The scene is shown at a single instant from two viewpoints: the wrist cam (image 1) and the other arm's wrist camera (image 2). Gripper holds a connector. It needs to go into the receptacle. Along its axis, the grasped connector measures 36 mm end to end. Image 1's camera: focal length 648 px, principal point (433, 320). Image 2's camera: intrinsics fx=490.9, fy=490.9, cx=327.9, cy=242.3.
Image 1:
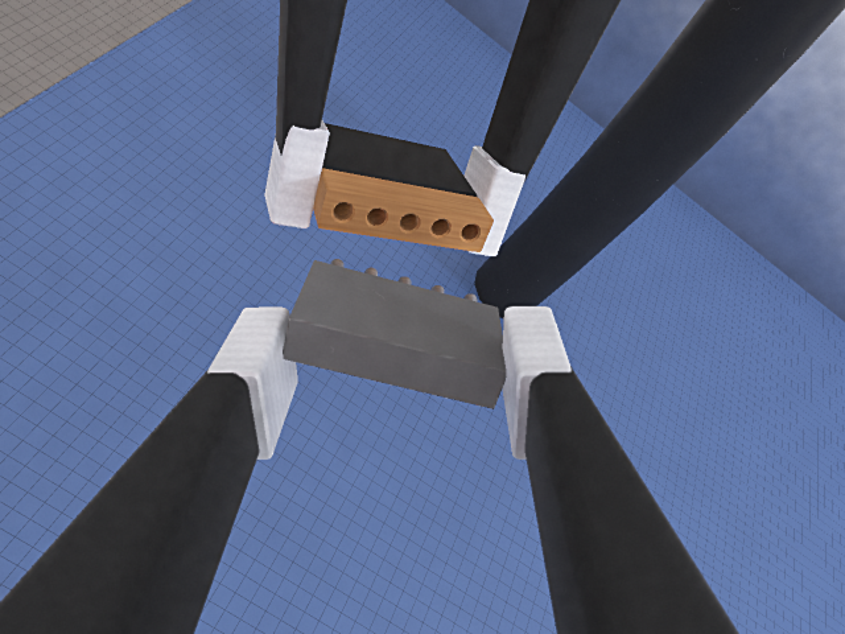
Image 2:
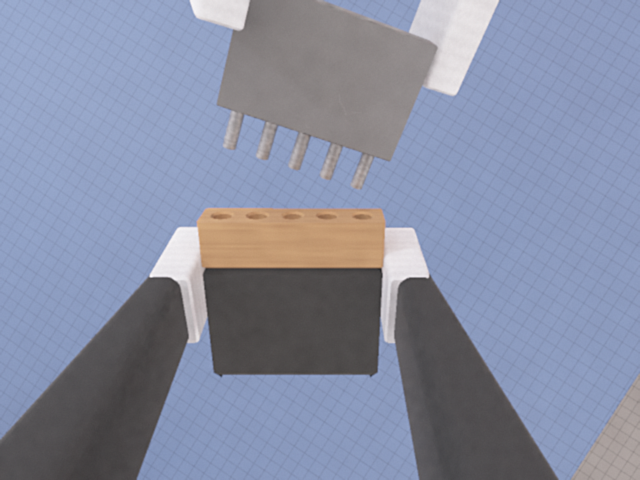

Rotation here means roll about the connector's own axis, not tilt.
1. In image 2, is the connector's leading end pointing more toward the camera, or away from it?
Away
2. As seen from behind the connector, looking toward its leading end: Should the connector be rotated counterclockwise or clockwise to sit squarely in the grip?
Counterclockwise
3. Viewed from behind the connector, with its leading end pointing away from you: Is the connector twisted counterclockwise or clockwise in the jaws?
Clockwise
